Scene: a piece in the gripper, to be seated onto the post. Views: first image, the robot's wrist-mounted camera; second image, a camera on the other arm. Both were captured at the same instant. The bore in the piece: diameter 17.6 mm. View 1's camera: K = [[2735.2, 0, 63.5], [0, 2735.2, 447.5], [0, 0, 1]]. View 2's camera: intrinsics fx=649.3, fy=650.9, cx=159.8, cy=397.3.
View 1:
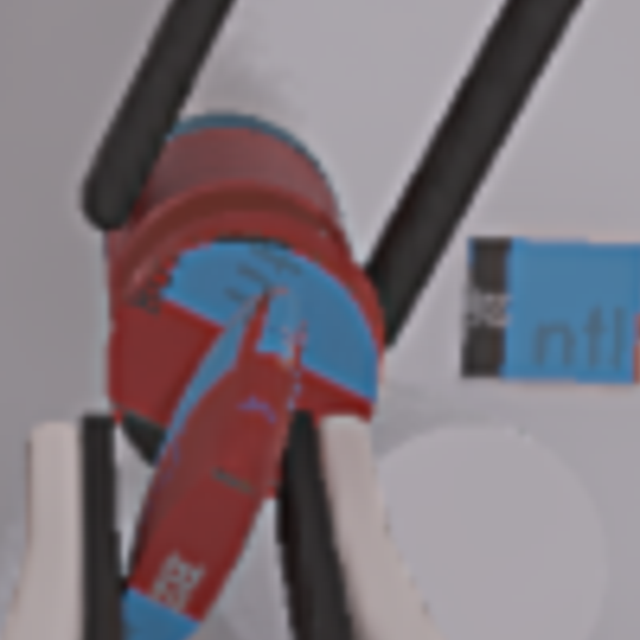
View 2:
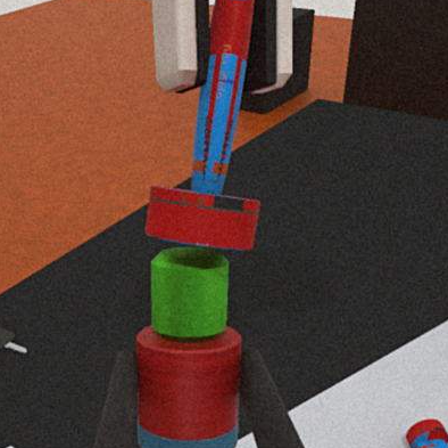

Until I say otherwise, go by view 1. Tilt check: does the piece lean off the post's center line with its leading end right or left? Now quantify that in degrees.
9° right

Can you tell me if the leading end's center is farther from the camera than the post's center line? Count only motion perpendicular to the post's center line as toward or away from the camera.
no
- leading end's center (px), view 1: (251, 337)
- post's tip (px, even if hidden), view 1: (248, 368)
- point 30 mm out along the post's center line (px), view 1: (275, 497)
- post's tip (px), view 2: (190, 252)
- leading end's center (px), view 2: (198, 241)
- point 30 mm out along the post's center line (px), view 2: (192, 93)
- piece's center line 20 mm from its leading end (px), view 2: (214, 135)
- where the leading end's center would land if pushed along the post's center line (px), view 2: (198, 255)
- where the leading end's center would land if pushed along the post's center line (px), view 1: (248, 327)
